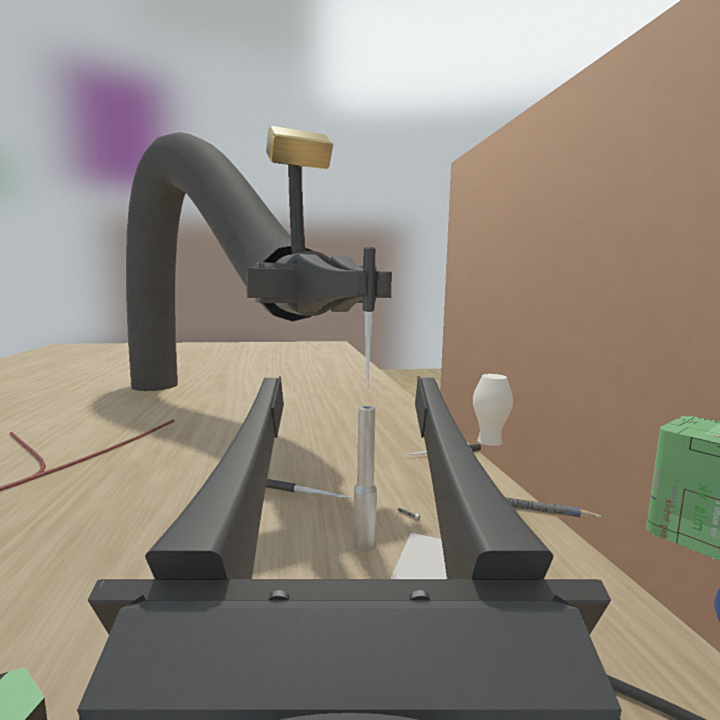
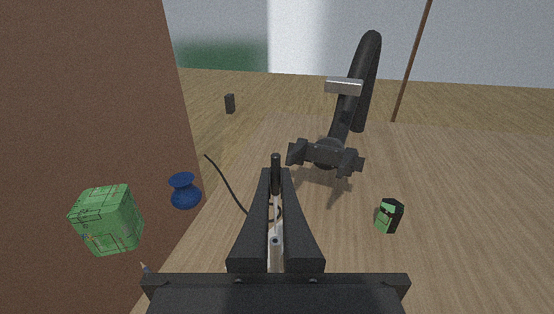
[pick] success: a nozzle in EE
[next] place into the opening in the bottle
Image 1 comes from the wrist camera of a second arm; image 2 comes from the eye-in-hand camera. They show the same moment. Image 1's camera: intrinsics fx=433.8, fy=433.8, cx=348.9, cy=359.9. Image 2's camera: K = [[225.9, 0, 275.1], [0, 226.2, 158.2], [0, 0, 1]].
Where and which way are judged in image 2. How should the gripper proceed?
It's lined up and straight, so guide it straight in.
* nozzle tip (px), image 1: (367, 391)
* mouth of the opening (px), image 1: (366, 407)
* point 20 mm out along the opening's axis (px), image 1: (367, 378)
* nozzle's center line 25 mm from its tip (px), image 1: (367, 355)
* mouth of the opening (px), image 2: (275, 240)
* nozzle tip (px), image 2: (275, 233)
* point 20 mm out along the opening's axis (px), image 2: (275, 227)
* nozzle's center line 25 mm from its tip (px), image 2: (275, 216)
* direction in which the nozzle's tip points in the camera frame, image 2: [0.00, 0.84, 0.55]
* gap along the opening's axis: 11.2 mm
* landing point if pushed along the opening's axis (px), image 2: (275, 240)
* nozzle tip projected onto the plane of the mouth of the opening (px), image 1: (366, 407)
